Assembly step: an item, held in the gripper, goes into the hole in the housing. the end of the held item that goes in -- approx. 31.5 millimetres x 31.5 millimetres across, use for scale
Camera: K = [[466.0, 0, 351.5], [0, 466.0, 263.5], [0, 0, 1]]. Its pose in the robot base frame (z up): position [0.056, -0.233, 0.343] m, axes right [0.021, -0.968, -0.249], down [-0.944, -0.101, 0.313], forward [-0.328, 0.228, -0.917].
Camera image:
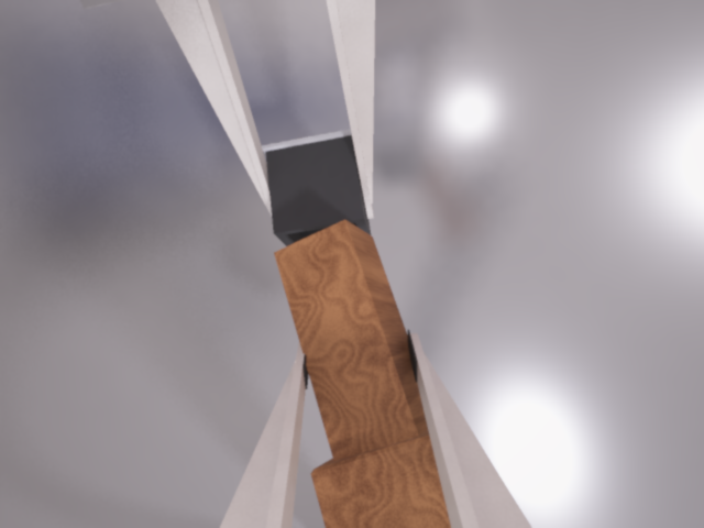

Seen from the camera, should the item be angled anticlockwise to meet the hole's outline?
No

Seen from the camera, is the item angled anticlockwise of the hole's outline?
Yes

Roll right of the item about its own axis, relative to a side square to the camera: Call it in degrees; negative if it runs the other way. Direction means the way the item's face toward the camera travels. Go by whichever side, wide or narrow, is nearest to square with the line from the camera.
-20

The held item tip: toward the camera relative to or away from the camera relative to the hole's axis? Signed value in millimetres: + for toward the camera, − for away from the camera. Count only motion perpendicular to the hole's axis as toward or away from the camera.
37.4

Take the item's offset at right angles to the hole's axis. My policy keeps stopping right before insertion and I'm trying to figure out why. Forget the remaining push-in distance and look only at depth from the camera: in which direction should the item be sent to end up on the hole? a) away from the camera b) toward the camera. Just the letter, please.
a

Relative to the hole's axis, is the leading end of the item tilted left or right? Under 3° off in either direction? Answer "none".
left

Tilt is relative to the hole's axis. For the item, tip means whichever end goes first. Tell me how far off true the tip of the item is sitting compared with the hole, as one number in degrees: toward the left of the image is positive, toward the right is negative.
10°

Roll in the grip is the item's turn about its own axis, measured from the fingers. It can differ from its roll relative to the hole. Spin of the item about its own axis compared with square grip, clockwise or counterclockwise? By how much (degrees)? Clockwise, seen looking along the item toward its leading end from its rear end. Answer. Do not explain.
counterclockwise, 21°

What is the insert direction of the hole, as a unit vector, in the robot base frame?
[0.83, 0.28, -0.49]

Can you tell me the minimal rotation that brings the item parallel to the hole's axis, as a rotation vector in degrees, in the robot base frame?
[-5, 0, -9]

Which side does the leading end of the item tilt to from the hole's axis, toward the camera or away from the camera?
away

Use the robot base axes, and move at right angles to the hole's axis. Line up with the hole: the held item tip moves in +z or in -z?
-z

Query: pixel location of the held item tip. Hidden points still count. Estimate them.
[325, 244]

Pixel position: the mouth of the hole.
[326, 238]

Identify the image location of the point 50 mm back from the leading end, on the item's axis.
[364, 363]

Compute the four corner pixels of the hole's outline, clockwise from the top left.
[286, 234], [355, 223], [362, 242], [302, 252]

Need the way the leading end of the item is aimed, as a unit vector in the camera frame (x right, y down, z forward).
[-0.31, -0.91, 0.27]

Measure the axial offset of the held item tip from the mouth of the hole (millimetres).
13.8 mm

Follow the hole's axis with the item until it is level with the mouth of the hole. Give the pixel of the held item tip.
[321, 212]

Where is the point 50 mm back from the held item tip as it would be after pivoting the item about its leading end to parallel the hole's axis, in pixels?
[341, 368]
